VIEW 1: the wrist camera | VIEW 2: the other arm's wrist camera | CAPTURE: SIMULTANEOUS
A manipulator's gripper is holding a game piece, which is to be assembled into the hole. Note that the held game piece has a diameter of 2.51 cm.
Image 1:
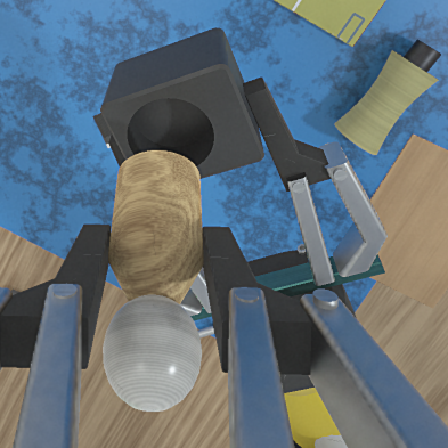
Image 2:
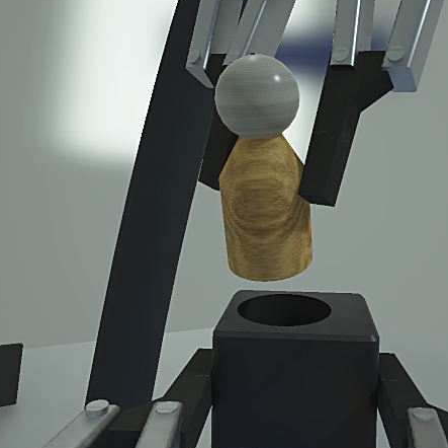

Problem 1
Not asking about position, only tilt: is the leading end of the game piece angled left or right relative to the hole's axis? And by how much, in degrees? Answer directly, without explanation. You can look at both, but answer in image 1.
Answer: left, 3°

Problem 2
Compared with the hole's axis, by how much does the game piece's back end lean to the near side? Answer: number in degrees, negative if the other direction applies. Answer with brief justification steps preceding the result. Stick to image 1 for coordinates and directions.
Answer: Leading end at (158, 176)
50 mm back along its center line: (151, 359)
If it were straight, that would be at (143, 325)
The difference has a component of 39.9 px to the far side
At about 3.17 px/mm, that's 39.9 / 3.17 = 12.6 mm
Its back end leans asin(12.6 / 50) = 15° that way, so its leading end points to the near side
=> -15

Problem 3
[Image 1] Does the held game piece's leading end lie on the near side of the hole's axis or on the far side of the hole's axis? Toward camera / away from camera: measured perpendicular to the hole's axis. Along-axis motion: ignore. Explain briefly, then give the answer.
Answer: Image 1: leading end at (158, 176), hole at (170, 136)
Image 2: leading end at (270, 260), hole at (284, 308)
Let g be the gap along the axis, d the offset away from image 1's camera, and s the offset to the right in image 1
s ≈ -2.5 mm
In image 1 it looks 12.2 mm out along the axis: 0.55 g + 0.84 d + 0.01 s = 12.2
In image 2 it looks 13.6 mm out along the axis: 0.94 g - 0.28 d - 0.17 s = 13.6
Solving: g = 15.4 mm, d = 4.5 mm
=> far side

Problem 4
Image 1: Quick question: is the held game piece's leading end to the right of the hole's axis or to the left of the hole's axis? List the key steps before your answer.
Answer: Leading end at (158, 176), hole at (170, 136)
Gap along the axis ≈ 15.4 mm
Pushed straight in, it lands at (161, 147)
Its miss has a component of 7.4 px left
Scale that way ≈ 3.01 px/mm
Offset = 7.4 / 3.01 = 2.5 mm
=> left
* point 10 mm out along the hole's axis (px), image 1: (168, 154)
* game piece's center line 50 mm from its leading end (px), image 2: (257, 91)
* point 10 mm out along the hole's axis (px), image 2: (285, 276)
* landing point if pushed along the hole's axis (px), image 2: (269, 311)

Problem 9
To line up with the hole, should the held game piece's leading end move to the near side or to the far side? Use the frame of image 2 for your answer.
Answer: far side

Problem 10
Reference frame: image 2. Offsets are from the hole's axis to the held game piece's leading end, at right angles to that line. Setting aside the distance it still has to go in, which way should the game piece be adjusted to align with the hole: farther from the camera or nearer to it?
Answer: Farther
